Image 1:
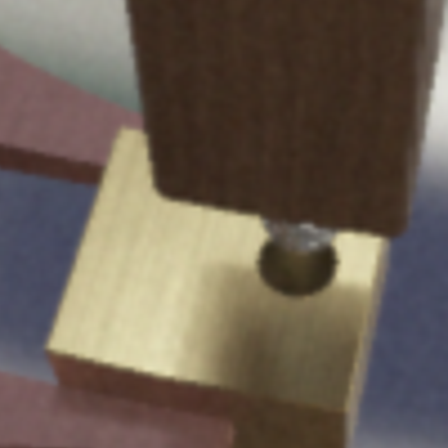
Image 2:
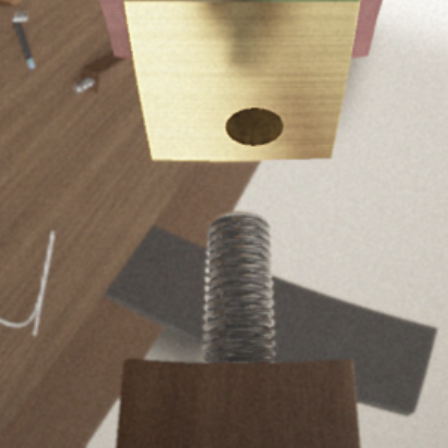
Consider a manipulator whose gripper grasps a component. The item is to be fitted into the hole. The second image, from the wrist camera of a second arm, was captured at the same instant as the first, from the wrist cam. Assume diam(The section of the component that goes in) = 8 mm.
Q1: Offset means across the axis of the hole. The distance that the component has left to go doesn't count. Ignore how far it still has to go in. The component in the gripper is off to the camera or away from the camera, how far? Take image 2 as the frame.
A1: Away from the camera, 1.0 mm.
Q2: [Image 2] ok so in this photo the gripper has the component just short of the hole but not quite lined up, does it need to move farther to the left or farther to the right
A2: farther to the right
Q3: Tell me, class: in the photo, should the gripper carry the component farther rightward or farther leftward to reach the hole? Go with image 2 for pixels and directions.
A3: It should carry it farther rightward.
